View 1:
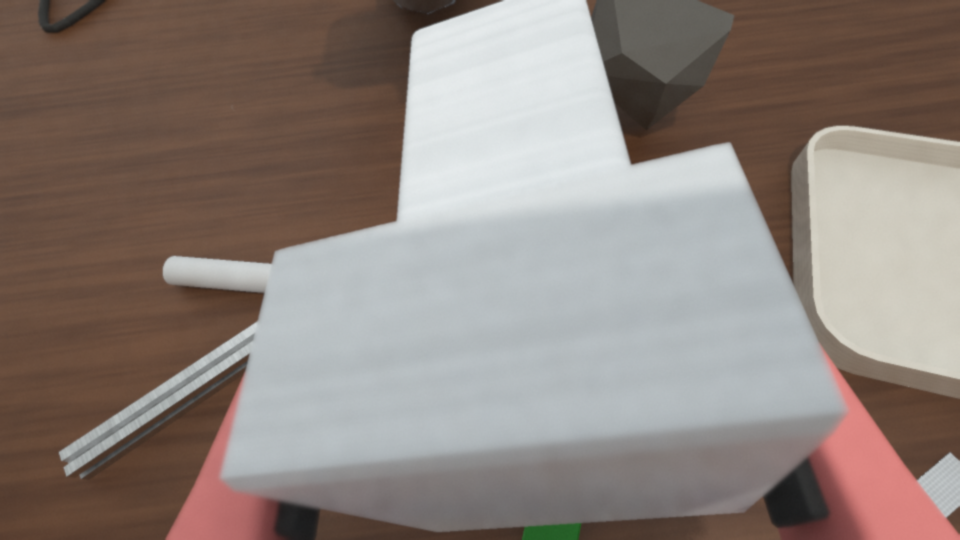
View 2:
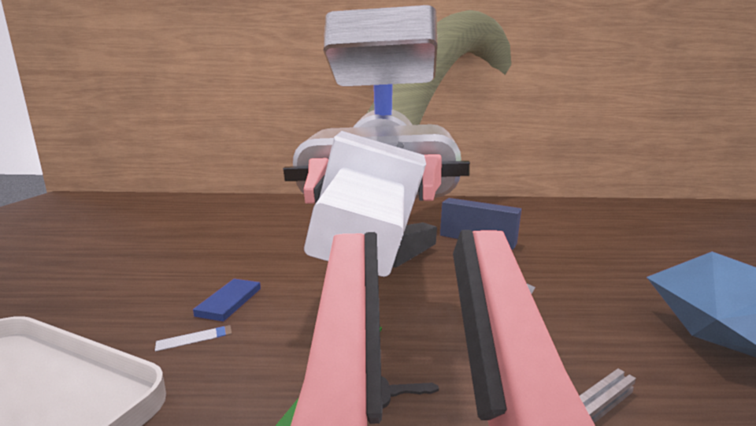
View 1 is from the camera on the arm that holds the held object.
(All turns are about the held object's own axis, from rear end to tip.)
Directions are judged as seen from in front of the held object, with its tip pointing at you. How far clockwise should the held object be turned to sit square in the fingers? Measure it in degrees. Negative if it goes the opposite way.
-18

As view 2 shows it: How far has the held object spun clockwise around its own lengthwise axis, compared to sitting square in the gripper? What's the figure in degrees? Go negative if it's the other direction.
18

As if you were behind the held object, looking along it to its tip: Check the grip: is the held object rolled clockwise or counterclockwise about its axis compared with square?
counterclockwise
